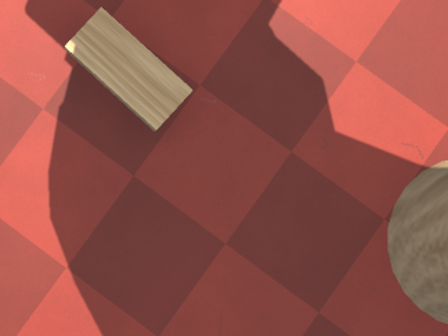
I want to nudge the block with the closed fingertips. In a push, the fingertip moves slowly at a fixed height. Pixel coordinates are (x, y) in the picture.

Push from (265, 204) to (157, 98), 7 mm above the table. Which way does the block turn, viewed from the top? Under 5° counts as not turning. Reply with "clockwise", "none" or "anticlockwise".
none
